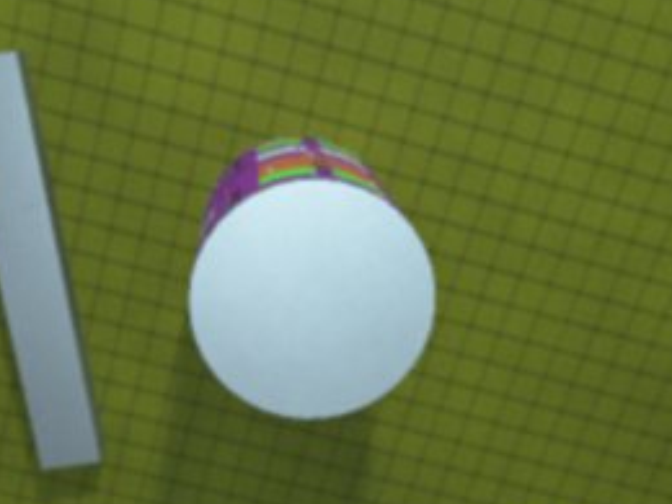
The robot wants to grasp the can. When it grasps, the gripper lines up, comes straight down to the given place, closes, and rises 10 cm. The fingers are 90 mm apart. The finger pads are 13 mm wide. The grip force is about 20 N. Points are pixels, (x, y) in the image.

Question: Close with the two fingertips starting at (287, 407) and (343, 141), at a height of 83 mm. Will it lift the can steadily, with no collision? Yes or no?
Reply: Yes
